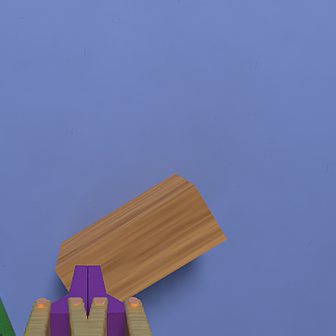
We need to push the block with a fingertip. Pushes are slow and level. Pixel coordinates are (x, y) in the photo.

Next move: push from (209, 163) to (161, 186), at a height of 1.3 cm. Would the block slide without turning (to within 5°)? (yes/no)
no
